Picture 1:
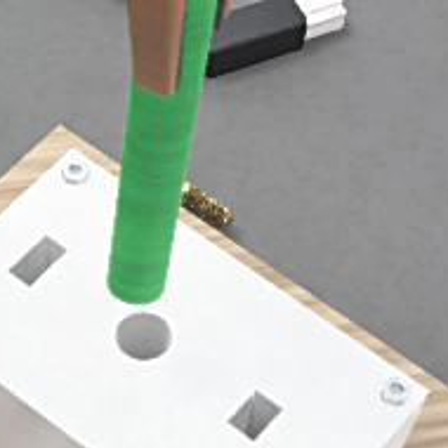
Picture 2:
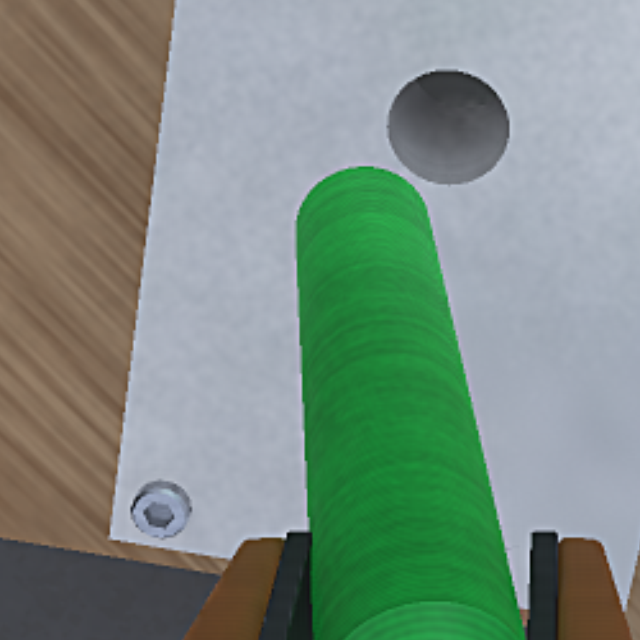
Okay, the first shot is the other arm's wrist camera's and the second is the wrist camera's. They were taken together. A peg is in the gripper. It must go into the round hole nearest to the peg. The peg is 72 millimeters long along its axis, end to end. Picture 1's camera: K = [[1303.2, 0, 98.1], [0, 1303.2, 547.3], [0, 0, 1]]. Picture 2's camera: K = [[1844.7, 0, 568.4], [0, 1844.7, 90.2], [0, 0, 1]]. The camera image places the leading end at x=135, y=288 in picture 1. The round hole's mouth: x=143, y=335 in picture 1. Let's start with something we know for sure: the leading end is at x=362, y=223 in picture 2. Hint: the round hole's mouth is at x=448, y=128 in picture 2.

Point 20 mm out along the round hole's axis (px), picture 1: x=148, y=282
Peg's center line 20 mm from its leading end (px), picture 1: x=146, y=213
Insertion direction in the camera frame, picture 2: [0.01, -0.33, 0.94]
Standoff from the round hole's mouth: 25.3 mm
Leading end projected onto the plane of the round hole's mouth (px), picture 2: x=390, y=127
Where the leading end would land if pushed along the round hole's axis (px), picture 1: x=130, y=356
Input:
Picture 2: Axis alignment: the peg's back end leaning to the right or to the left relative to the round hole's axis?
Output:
Right
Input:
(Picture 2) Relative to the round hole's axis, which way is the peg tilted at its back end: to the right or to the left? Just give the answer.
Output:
Right
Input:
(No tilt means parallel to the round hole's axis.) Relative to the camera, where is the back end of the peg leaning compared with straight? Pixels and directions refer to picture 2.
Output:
Toward the camera
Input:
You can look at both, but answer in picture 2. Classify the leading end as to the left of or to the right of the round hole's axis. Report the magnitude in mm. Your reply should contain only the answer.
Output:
5.8 mm left
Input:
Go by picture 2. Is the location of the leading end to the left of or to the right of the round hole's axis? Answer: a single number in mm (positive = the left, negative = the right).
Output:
5.8
